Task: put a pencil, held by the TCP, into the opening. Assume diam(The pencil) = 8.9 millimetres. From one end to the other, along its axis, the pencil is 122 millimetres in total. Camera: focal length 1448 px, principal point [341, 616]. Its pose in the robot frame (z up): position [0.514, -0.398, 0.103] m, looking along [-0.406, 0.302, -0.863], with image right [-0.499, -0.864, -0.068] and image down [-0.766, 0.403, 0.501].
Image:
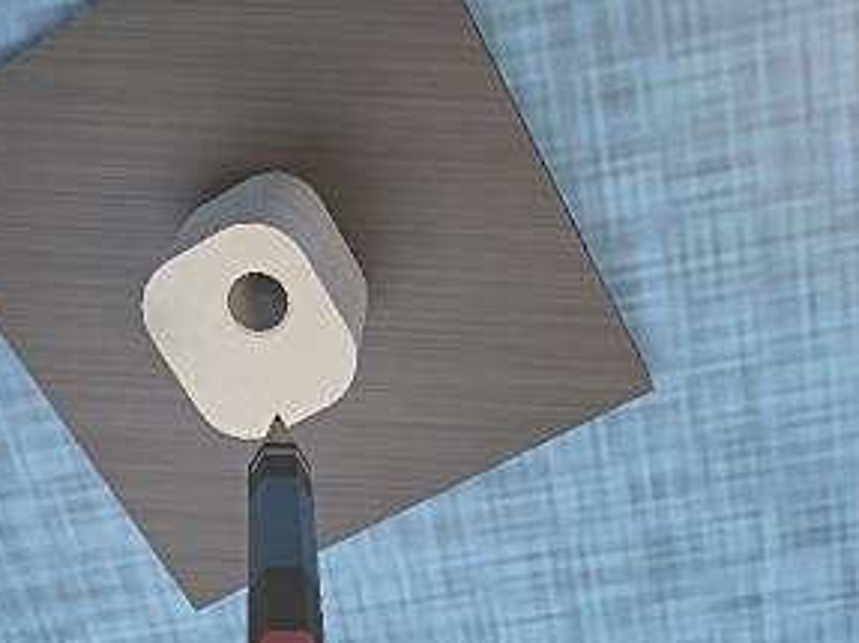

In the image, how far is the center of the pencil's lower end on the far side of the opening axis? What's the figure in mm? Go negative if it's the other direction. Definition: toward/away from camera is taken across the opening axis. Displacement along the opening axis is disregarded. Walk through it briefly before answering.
Leading end at [277, 417], opening at [257, 303]
Gap along the axis ≈ 38.3 mm
Pushed straight in, it lands at [300, 334]
Its miss has a component of 14.9 px further from the camera
Scale that way ≈ 5.45 px/mm
Offset = 14.9 / 5.45 = 2.7 mm
Final answer: 2.7
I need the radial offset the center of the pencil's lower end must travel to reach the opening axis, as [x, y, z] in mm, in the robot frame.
[8.4, 3.8, 0.0]
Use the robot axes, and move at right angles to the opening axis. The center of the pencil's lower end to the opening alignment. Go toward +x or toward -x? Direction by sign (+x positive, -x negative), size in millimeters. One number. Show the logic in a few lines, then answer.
Move to the right ≈ -8.9 mm, along [-0.75, -0.66, 0.00]
Move further from the camera ≈ -2.7 mm, along [-0.66, 0.75, 0.00]
x: -8.9 × -0.75 + -2.7 × -0.66 = 8.5 mm
Final answer: 8.5
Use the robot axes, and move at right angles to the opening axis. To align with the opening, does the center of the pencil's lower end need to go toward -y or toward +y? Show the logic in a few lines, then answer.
Move to the right ≈ -8.9 mm, along [-0.75, -0.66, 0.00]
Move further from the camera ≈ -2.7 mm, along [-0.66, 0.75, 0.00]
y: -8.9 × -0.66 + -2.7 × 0.75 = 3.8 mm
Final answer: +y
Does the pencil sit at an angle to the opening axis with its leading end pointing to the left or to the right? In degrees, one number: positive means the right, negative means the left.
-7
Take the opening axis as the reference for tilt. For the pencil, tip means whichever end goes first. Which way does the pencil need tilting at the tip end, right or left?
Right
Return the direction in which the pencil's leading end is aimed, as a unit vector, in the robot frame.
[0.07, 0.10, -0.99]
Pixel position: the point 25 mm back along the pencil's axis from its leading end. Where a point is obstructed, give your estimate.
[280, 488]
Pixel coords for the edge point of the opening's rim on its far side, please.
[248, 331]
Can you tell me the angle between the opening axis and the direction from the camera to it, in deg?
19
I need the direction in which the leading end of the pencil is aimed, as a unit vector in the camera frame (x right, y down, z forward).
[-0.05, -0.51, 0.86]
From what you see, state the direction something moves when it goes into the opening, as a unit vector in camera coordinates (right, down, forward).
[0.07, -0.50, 0.86]
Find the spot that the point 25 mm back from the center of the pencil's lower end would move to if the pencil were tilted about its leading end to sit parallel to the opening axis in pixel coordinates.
[258, 486]
